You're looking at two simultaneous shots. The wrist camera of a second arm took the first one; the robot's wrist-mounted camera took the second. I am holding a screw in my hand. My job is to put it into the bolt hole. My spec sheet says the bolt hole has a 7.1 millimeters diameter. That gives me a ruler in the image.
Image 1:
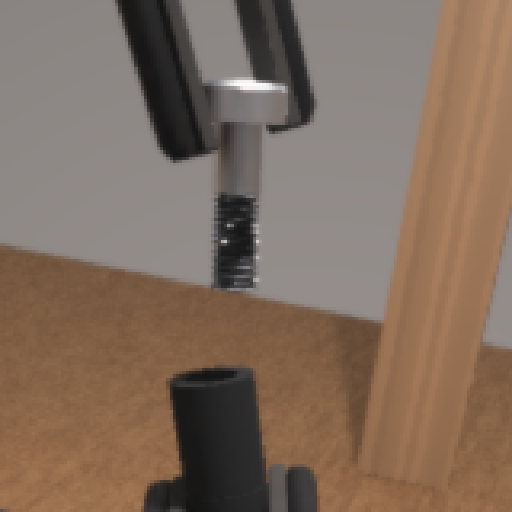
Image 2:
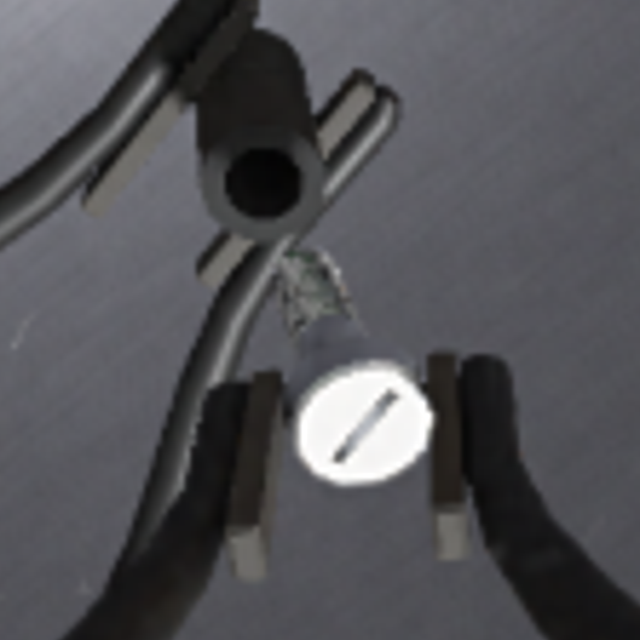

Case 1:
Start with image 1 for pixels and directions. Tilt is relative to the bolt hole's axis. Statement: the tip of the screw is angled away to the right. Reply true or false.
false
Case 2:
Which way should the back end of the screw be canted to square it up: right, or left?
It should be canted left.
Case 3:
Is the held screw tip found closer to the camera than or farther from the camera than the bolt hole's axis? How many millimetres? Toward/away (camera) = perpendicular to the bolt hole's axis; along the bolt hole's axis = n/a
2.0 mm closer
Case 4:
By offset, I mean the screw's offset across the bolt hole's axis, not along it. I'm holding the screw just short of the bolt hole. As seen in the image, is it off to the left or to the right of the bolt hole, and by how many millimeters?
To the right, 4.4 mm
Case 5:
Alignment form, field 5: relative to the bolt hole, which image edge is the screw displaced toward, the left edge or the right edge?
Right edge
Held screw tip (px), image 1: (234, 289)
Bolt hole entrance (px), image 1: (210, 376)
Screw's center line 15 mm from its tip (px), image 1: (237, 161)
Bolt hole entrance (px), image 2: (264, 184)
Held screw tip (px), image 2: (302, 276)
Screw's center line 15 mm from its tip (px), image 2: (340, 368)
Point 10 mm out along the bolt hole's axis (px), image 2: (270, 229)
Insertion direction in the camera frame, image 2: [-0.15, -0.54, 0.82]
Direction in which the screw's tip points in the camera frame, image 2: [-0.28, -0.60, 0.75]
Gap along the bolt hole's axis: 10.8 mm
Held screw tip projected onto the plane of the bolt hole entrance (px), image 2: (294, 224)
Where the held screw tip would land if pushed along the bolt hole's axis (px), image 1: (245, 375)
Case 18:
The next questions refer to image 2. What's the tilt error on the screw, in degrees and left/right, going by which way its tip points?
7° left
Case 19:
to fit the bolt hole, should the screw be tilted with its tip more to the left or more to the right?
right
